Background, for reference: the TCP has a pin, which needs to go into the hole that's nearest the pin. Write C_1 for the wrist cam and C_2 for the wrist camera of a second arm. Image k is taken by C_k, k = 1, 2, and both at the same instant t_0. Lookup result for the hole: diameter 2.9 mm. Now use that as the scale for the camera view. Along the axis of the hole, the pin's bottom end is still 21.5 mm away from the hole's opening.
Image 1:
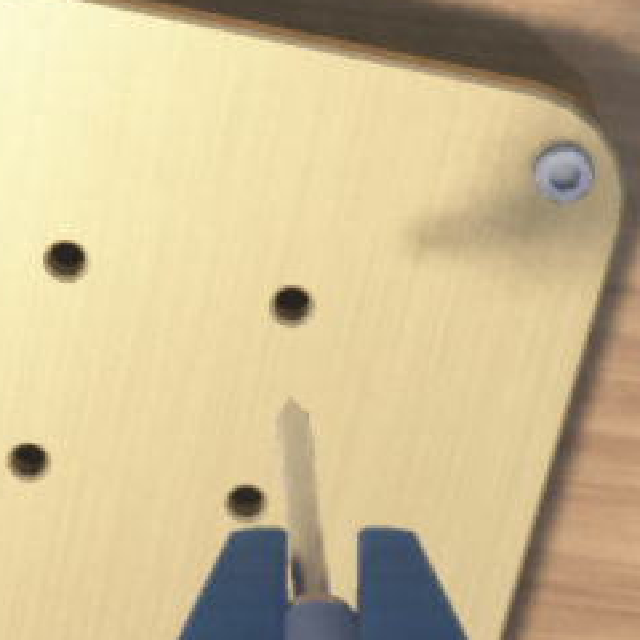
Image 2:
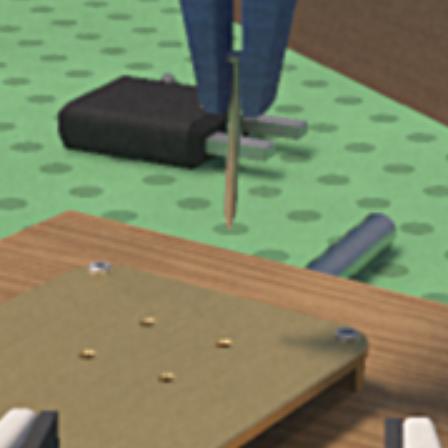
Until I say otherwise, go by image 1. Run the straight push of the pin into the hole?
Not yet. Swing the pin's tail end 3° left, pivoting on its leading end. Shift the pin 2.5 mm away from the camera. Then slide it straight in.
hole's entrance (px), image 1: (292, 306)
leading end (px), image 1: (291, 399)
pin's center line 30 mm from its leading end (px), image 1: (314, 614)
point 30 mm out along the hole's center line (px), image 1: (287, 489)
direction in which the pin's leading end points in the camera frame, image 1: [-0.06, -0.46, 0.88]
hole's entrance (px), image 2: (223, 344)
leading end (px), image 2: (228, 230)
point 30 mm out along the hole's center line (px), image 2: (222, 190)
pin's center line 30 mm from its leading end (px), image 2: (238, 70)
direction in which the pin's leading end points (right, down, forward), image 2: [-0.10, 0.91, 0.39]
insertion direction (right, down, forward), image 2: [-0.04, 0.92, 0.39]
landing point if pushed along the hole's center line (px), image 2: (229, 338)
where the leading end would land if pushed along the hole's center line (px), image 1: (294, 275)

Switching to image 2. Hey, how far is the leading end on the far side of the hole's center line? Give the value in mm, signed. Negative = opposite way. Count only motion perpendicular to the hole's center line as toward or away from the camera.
+2.3

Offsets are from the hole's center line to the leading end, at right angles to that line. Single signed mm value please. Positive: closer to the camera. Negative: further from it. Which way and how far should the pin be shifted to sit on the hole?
2.3
